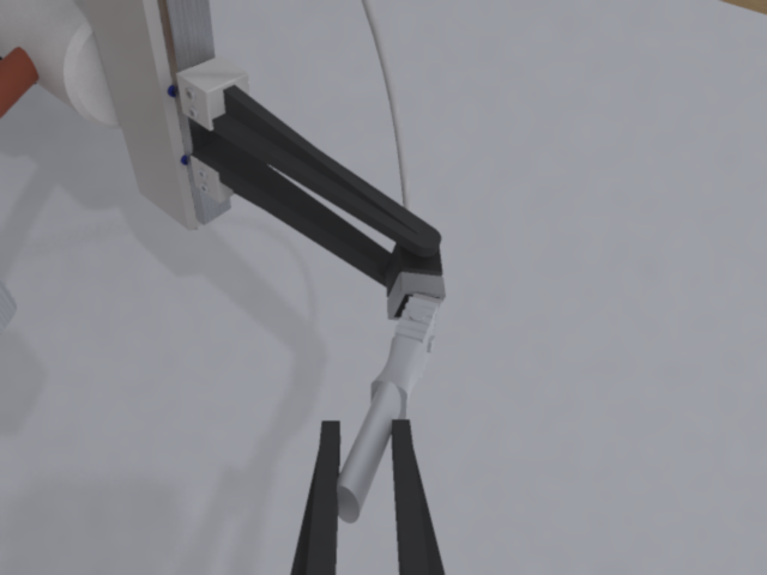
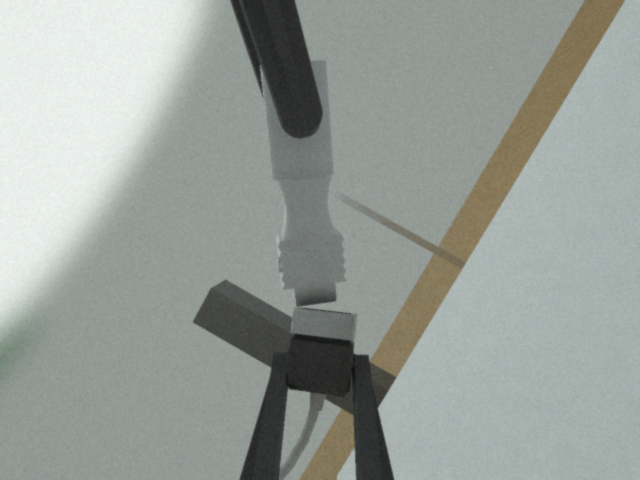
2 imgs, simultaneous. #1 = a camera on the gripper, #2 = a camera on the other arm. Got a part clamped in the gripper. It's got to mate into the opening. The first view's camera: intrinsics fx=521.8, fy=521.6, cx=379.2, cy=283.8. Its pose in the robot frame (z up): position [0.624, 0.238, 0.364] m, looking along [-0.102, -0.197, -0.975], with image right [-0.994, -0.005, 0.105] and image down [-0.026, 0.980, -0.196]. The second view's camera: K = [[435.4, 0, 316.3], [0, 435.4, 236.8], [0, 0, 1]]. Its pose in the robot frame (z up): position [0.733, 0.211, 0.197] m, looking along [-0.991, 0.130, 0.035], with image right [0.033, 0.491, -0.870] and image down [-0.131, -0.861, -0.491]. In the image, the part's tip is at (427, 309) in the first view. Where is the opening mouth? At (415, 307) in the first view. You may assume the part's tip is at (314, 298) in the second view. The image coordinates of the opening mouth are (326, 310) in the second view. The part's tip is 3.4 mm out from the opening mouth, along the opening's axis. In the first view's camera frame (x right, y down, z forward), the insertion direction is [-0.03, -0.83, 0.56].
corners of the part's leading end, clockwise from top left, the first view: (415, 293), (441, 299), (438, 325), (413, 319)
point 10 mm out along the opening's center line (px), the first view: (418, 333)
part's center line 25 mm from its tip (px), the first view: (404, 364)
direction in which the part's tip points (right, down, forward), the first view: [0.34, -0.62, 0.71]
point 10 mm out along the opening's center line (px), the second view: (330, 279)
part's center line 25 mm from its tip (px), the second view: (307, 223)
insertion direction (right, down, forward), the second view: [-0.11, 0.99, -0.13]
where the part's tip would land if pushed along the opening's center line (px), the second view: (313, 309)
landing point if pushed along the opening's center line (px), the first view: (426, 301)

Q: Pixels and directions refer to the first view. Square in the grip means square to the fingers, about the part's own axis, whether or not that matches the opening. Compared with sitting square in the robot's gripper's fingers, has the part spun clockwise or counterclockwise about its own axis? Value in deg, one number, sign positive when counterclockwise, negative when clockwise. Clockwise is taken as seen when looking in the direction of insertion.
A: 1

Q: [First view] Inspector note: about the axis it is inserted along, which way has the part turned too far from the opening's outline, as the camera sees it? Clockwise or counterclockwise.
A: counterclockwise

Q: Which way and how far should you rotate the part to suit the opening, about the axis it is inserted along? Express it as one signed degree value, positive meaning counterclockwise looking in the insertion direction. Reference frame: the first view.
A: -15°

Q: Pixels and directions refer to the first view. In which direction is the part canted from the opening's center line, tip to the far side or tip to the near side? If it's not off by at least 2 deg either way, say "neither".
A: far side

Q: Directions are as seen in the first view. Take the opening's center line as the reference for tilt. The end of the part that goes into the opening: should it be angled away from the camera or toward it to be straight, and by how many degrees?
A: Toward the camera, 17°

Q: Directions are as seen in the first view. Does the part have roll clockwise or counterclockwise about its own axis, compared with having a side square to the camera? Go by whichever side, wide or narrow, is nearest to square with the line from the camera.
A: counterclockwise

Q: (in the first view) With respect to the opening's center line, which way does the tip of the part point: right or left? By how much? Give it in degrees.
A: 20 deg right

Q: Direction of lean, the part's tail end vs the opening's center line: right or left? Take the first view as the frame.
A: left

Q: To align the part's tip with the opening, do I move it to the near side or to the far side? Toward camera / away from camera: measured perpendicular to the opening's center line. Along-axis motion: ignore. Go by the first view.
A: far side

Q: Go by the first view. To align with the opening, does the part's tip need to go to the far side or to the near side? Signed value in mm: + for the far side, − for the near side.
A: 3.6
